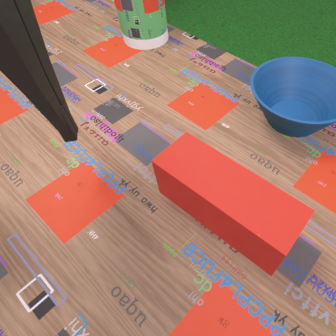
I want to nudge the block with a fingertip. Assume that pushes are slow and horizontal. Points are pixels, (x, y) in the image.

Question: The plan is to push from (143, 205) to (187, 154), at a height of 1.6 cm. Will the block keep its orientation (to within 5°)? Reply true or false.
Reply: false
